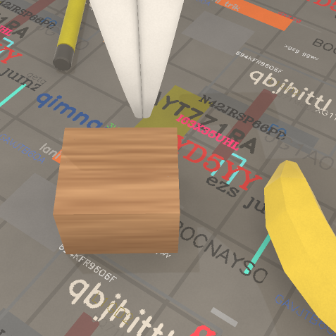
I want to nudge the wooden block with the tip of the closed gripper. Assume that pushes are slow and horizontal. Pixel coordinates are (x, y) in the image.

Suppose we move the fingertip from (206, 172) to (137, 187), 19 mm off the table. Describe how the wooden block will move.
It slides along with almost no turn.
